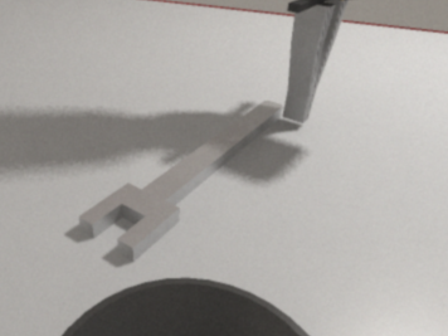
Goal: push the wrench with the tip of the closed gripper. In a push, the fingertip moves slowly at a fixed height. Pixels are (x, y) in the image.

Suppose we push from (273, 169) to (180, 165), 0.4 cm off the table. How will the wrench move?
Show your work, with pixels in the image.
In the image, it goes mostly left.
The center of mass is at (203, 162).
The push's line passes through the center of mass.
Pushing left, through the center of mass, slides it with almost no turn.
Answer: It slides along with almost no turn.
